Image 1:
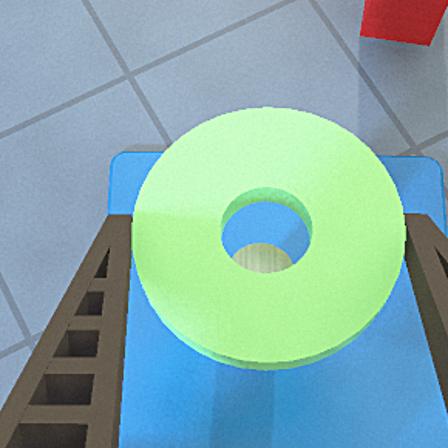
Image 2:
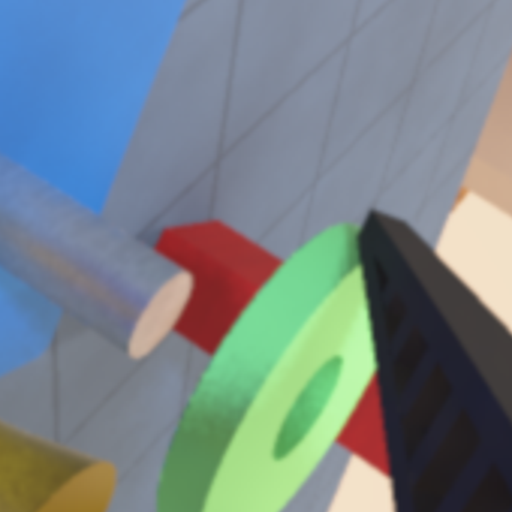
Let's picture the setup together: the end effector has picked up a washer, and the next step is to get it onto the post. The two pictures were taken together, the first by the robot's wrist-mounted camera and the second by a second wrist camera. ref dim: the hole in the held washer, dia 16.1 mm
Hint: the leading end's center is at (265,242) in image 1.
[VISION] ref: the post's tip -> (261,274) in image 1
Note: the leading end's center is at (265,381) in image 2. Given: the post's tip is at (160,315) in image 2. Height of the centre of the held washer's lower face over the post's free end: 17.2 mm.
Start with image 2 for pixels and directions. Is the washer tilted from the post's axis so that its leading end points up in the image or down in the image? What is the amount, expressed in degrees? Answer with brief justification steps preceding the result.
Leading end at (265,381)
10 mm back along its center line: (328,421)
If it were straight, that would be at (327,423)
The difference has a component of 2.7 px up in the image
At about 7.71 px/mm, that's 2.7 / 7.71 = 0.4 mm
Its rear end leans asin(0.4 / 10) = 2° that way, so its leading end points down in the image
Answer: down, 2°
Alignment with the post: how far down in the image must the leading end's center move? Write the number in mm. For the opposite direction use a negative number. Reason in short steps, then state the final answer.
Leading end at (265,381), post at (160,315)
Gap along the axis ≈ 17.2 mm
Pushed straight on, it lands at (162,311)
Its miss has a component of 4.1 px up in the image
Scale that way ≈ 7.38 px/mm
Offset = 4.1 / 7.38 = 0.6 mm
Answer: 0.6
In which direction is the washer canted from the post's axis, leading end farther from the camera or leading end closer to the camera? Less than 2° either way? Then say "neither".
farther
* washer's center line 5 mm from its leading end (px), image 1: (265,233)
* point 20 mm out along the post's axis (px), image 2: (281,397)
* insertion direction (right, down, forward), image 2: [-0.78, -0.57, 0.26]
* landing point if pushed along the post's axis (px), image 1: (257,274)
